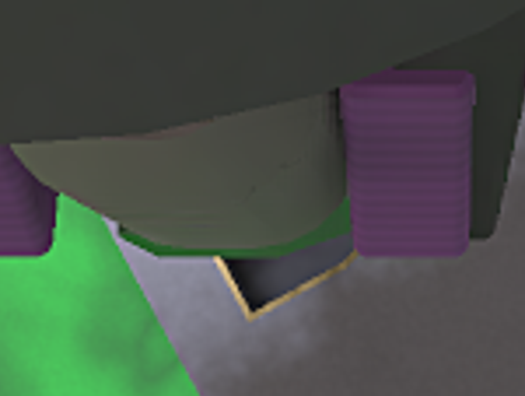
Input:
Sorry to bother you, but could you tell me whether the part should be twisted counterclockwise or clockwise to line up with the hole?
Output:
Counterclockwise
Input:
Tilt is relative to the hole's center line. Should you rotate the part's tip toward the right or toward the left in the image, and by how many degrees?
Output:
Toward the left, 4°
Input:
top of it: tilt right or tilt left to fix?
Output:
right
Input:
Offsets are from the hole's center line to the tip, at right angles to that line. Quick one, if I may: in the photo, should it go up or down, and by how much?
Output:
Up, 1.3 mm
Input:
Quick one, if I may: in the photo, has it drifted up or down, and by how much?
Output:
Down, 1.3 mm
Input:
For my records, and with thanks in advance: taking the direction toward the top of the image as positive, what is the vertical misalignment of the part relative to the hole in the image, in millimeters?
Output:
-1.3 mm
